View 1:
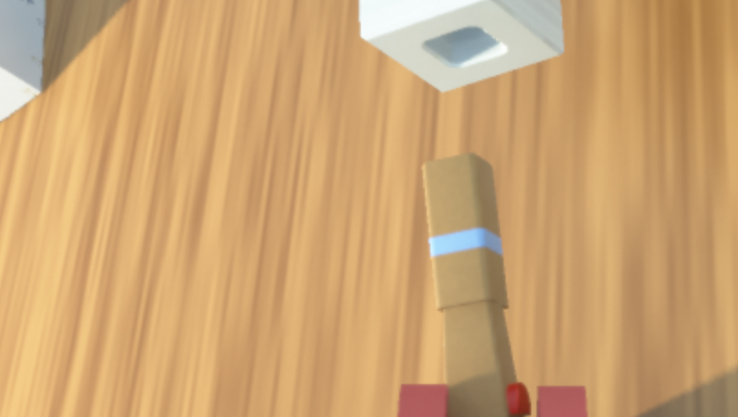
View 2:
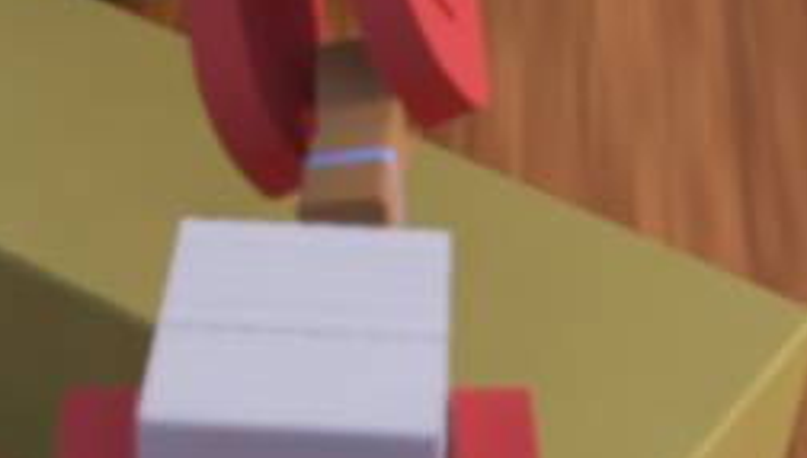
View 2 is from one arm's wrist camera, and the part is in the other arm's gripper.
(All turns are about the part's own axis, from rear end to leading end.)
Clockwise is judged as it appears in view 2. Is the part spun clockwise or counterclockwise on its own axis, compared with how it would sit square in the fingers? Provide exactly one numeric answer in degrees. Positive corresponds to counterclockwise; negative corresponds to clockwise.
-20
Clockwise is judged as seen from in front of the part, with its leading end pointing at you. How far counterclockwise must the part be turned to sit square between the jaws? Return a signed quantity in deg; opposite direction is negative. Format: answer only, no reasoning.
20
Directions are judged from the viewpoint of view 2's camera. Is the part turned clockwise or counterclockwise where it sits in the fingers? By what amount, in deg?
clockwise, 20°
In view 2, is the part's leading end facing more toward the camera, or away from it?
toward
